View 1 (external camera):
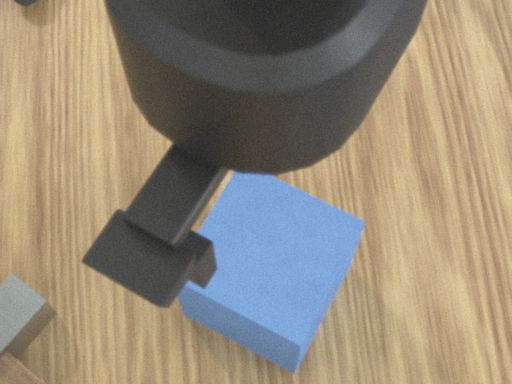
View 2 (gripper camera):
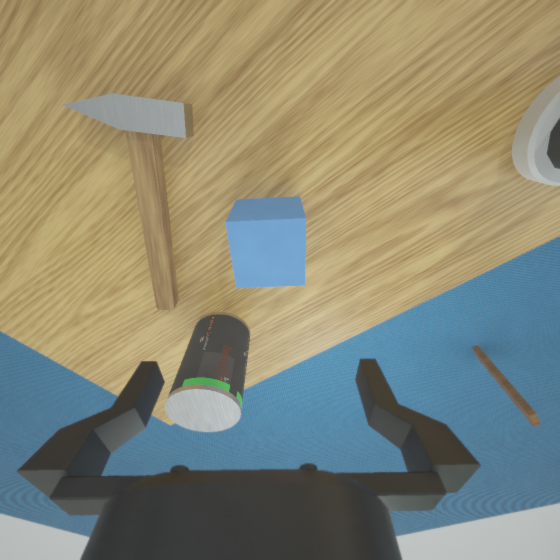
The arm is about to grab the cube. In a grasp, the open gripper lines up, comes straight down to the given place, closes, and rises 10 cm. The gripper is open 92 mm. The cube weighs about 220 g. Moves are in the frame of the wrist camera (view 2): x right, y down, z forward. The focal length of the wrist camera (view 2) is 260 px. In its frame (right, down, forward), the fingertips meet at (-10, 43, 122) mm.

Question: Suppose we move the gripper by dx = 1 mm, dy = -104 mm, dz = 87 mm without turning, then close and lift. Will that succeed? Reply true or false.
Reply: false
